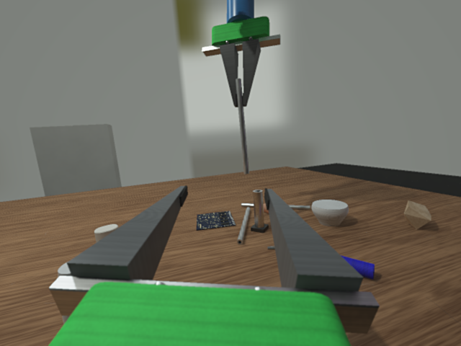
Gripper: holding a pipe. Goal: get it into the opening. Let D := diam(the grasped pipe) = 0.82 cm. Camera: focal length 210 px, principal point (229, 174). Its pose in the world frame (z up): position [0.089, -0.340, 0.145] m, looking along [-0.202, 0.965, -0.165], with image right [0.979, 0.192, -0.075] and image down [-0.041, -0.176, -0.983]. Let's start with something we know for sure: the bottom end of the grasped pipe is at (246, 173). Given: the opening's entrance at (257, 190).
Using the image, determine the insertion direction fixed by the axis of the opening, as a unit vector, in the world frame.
[0.00, 0.00, -1.00]
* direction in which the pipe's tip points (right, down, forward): [0.10, 0.98, 0.16]
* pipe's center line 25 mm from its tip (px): (245, 157)
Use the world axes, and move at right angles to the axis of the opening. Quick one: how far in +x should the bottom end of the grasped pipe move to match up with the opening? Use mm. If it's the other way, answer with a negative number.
15
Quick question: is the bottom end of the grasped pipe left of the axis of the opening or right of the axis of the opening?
left
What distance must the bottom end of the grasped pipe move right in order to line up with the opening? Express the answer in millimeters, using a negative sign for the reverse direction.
15
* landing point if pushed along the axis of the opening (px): (247, 191)
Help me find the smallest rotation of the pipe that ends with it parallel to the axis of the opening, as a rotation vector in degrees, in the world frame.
[0, 2, 0]
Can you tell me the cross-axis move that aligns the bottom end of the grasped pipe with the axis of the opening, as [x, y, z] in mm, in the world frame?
[15.3, 1.9, 0.0]
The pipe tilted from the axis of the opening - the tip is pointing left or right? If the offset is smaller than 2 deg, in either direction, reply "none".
none
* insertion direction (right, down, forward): [0.07, 0.98, 0.16]
